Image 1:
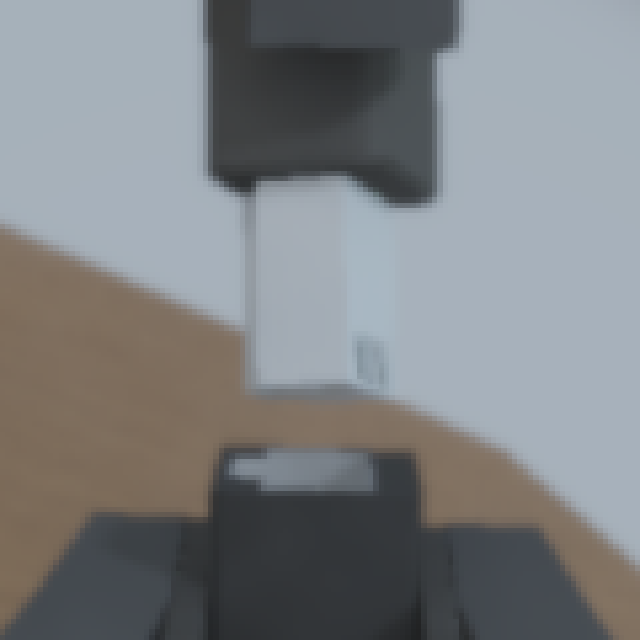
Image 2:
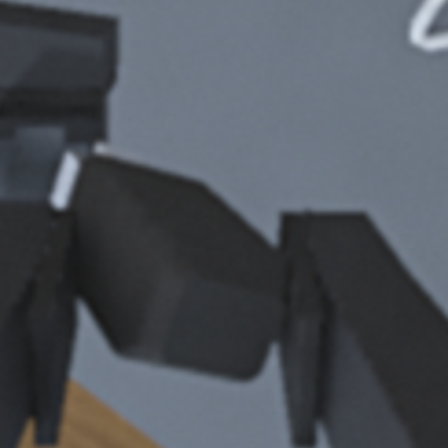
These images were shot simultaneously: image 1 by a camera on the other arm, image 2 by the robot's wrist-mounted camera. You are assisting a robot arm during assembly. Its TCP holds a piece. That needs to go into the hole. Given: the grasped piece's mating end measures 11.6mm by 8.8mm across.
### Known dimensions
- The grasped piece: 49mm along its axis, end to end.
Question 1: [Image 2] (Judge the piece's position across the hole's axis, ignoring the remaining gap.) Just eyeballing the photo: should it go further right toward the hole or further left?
It should go further left.
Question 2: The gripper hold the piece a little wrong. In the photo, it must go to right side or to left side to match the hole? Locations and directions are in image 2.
Left side
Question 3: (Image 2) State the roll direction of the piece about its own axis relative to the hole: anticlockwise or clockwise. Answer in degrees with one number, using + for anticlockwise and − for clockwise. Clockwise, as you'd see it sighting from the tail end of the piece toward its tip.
-19
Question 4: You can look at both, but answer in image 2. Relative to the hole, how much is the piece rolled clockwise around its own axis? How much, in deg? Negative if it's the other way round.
19
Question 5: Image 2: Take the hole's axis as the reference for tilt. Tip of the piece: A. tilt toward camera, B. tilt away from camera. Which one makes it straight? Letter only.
A
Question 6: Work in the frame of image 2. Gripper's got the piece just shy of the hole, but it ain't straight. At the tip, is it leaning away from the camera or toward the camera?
Away
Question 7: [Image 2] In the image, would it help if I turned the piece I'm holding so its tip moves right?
Yes
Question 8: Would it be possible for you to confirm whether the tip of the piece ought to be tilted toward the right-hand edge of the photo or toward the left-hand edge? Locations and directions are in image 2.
It ought to be tilted toward the right-hand edge.
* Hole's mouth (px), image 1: (317, 469)
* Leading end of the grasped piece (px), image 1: (329, 394)
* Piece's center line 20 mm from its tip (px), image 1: (325, 126)
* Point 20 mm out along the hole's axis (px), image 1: (326, 178)
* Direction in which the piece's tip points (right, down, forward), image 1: [0.01, 1.00, 0.05]
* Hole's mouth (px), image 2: (42, 170)
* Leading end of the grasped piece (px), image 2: (102, 185)
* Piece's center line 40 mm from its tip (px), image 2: (194, 295)
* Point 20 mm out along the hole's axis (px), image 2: (24, 224)
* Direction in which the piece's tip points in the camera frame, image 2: [-0.31, -0.36, 0.88]
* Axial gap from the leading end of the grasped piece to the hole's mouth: 4 mm
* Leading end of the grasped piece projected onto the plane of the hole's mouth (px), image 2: (103, 176)
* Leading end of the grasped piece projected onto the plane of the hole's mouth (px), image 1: (327, 446)
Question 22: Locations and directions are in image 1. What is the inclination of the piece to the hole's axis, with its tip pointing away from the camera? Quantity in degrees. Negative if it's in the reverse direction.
-17
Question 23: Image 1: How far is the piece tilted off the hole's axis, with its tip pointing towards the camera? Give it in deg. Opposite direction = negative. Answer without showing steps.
17
